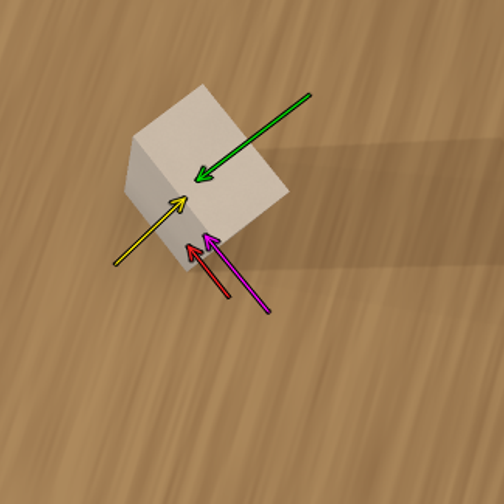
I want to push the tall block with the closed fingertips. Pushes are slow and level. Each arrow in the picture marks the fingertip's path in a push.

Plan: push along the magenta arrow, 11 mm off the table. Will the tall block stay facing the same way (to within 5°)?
Yes
